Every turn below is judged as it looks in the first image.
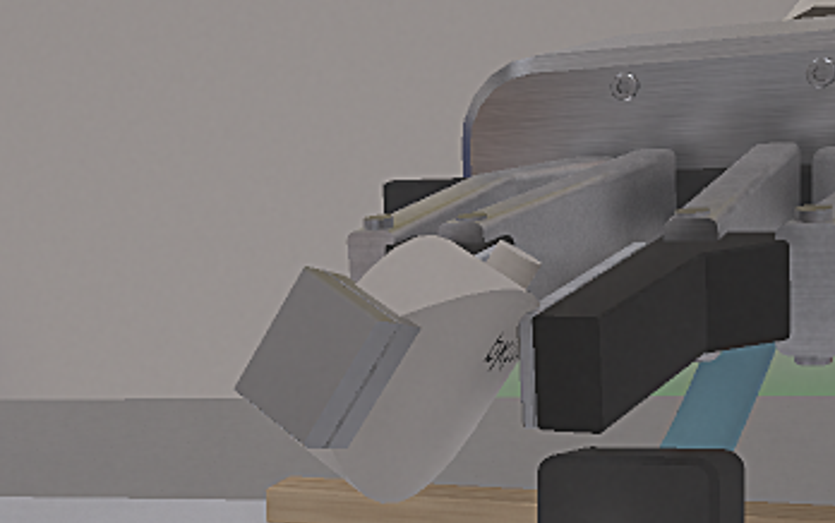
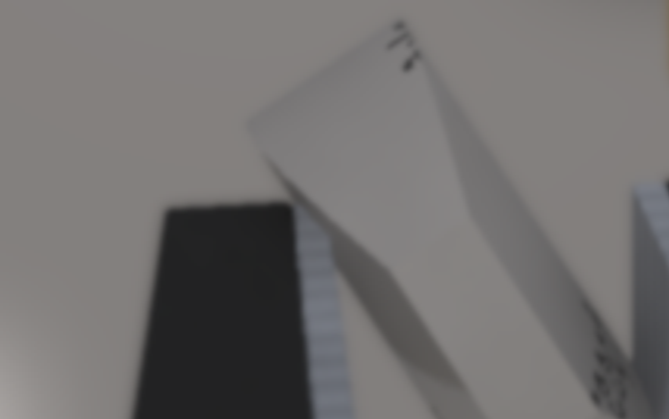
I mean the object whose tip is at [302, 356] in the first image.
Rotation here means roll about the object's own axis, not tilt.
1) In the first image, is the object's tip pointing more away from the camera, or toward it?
Toward

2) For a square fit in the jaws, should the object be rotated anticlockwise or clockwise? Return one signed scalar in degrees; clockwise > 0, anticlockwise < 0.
-30.5
